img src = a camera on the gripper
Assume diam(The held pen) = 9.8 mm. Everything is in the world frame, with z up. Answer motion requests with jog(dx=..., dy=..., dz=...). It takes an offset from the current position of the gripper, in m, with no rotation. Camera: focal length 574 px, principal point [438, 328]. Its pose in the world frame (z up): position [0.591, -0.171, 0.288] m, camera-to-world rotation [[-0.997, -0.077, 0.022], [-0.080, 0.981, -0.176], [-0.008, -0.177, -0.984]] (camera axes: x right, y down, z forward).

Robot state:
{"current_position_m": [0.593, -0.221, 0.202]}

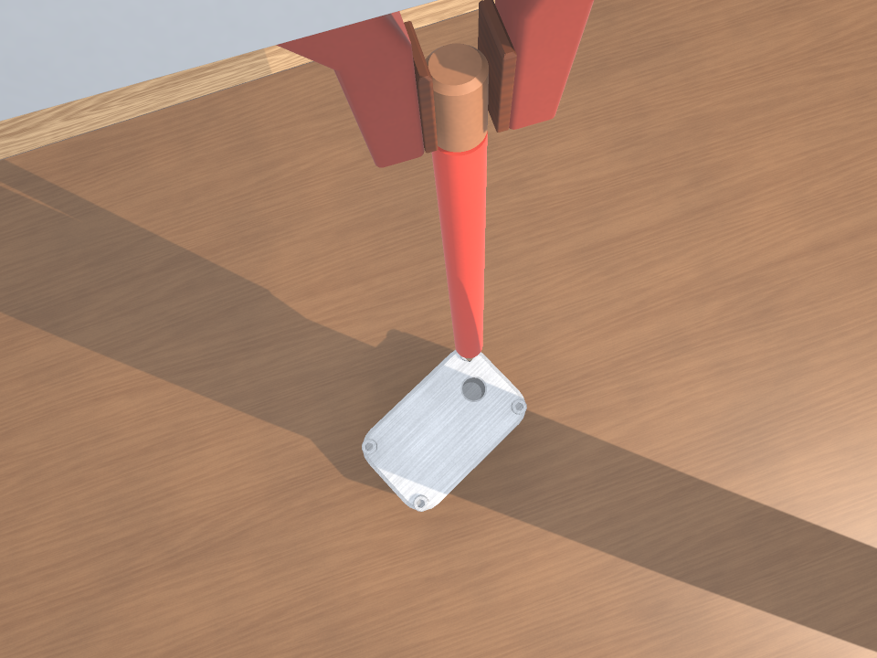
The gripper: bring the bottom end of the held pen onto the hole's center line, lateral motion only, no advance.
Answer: jog(dx=-0.004, dy=0.008, dz=0.000)
